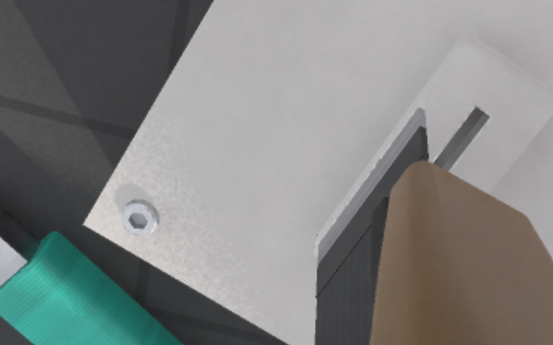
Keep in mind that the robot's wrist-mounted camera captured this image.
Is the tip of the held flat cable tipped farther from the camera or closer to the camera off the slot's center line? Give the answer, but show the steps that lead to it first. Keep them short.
If it were straight, the held flat cable would be seen about 27° from end-on
It's seen about 31° from end-on
Its tail end leans 31 - 27 = 4° farther from the camera, so its tip points closer to the camera
Answer: closer
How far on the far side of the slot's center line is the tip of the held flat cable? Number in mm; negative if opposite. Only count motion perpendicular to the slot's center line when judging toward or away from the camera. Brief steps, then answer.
Tip at (369,180), slot at (428,183)
Gap along the axis ≈ 8.2 mm
Pushed straight in, it lands at (377,147)
Its miss has a component of 25.0 px closer to the camera
Scale that way ≈ 7.93 px/mm
Offset = 25.0 / 7.93 = 3.2 mm
Answer: -3.2
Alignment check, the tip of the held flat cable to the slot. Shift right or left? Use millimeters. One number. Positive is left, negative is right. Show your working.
Tip at (369,180), slot at (428,183)
Gap along the axis ≈ 8.2 mm
Pushed straight in, it lands at (377,147)
Its miss has a component of 57.0 px left
Scale that way ≈ 8.8 px/mm
Offset = 57.0 / 8.8 = 6.5 mm
Answer: -6.5
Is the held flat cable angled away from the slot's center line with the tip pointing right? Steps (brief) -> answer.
Tip at (369,180)
20 mm back along its center line: (370,288)
If it were straight, that would be at (345,275)
The difference has a component of 26.9 px right
At about 10.63 px/mm, that's 26.9 / 10.63 = 2.5 mm
Its tail end leans asin(2.5 / 20) = 7° that way, so its tip points left
Answer: no
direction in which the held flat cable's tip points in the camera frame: [0.00, -0.59, 0.81]
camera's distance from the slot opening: 14.2 cm
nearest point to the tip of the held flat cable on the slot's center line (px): (423,217)
